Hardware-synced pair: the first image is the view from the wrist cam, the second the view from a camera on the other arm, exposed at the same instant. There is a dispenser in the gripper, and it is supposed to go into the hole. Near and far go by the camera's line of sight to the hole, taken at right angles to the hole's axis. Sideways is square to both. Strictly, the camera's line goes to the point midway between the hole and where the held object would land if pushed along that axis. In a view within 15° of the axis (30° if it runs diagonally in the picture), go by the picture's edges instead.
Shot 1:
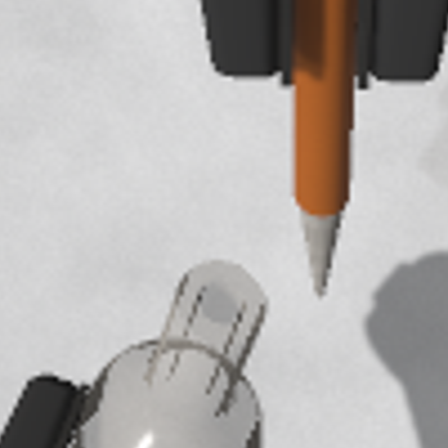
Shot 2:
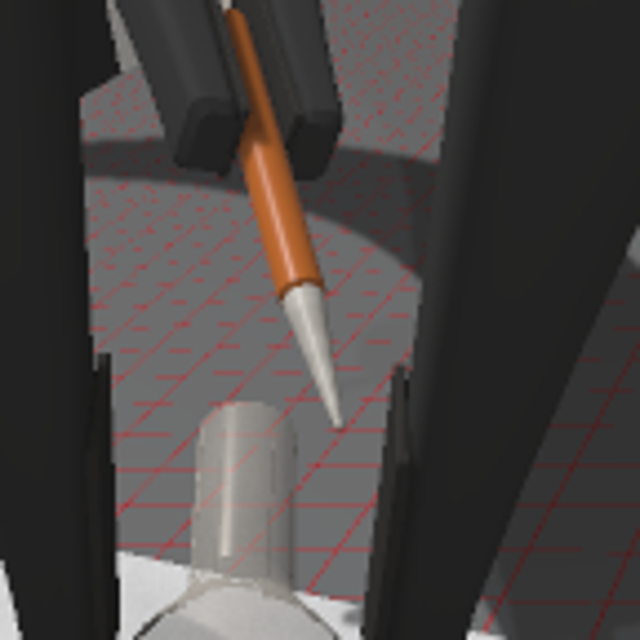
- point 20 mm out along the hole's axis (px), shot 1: (255, 215)
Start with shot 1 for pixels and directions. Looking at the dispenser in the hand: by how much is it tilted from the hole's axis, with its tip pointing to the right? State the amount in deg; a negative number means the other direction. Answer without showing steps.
12
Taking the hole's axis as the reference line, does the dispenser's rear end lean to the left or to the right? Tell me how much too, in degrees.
left, 12°
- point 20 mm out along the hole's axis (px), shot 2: (253, 313)
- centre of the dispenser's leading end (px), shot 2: (339, 428)
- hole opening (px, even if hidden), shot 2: (248, 435)
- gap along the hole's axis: 4.5 mm
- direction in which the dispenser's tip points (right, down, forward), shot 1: [0.03, 0.69, 0.73]
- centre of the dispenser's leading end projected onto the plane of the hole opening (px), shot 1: (311, 312)
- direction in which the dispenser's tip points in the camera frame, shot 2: [0.15, 0.76, -0.63]
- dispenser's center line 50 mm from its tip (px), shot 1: (325, 31)
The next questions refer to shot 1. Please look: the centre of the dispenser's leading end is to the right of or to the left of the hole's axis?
right
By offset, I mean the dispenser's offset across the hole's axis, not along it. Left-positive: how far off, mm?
-9.9 mm
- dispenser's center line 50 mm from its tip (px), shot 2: (259, 144)
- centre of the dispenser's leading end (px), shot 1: (319, 293)
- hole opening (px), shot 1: (221, 302)
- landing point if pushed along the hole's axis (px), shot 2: (339, 457)
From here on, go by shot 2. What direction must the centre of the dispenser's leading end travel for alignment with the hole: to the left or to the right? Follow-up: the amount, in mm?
left, 10.1 mm
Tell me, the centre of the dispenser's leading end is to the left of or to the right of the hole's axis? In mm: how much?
right, 10.1 mm
